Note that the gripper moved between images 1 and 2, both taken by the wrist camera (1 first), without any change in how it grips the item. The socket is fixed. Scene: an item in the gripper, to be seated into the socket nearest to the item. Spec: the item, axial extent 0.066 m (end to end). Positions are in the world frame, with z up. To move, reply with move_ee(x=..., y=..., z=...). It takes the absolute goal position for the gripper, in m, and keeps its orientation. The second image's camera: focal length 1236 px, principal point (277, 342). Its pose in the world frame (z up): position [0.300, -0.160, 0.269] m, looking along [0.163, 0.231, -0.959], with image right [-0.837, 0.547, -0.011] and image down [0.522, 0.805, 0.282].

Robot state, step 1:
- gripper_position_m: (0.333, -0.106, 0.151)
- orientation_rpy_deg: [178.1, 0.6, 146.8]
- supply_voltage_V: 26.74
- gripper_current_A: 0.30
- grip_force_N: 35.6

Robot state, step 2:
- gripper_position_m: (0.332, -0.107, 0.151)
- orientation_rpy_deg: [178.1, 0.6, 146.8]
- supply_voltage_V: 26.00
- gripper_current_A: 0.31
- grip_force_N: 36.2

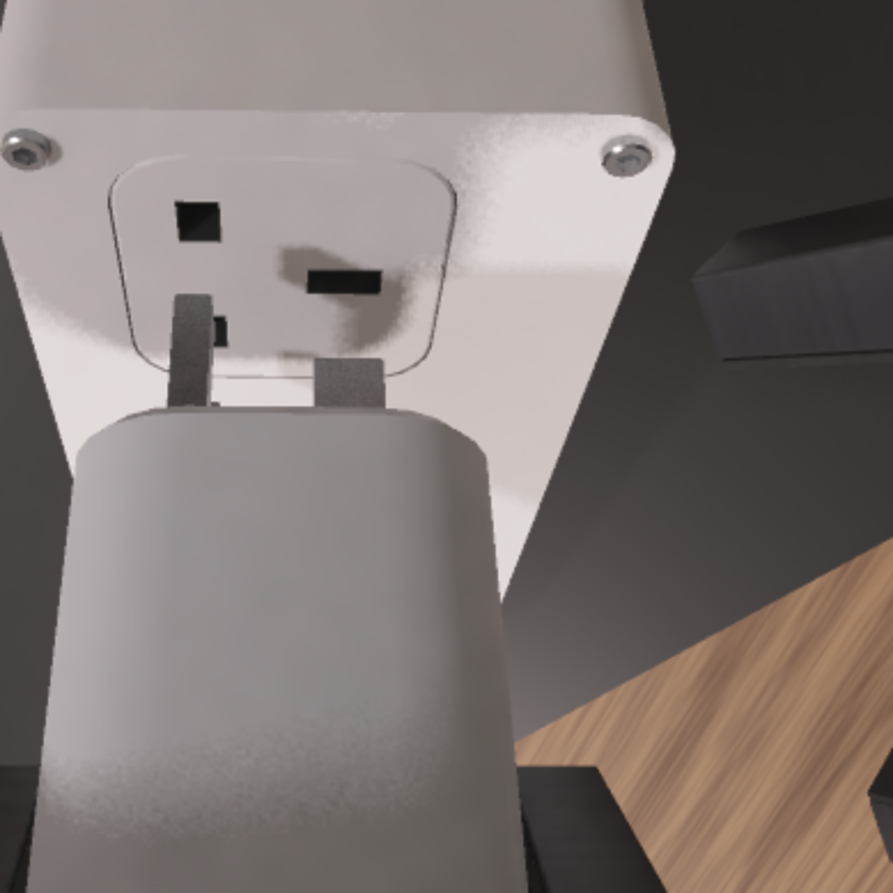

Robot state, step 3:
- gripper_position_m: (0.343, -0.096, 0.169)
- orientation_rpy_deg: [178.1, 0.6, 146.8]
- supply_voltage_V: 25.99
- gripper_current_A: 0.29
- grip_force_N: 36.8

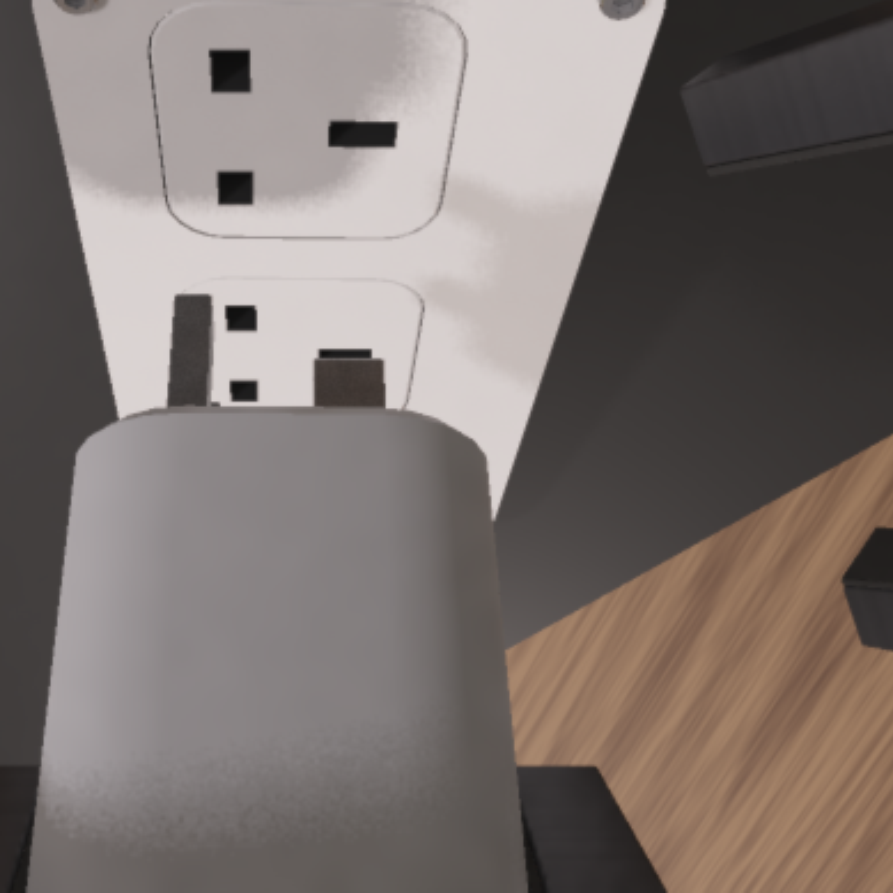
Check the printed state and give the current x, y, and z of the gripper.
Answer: (0.343, -0.096, 0.169)

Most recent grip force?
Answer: 36.8 N

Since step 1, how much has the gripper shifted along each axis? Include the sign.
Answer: (0.010, 0.010, 0.018)
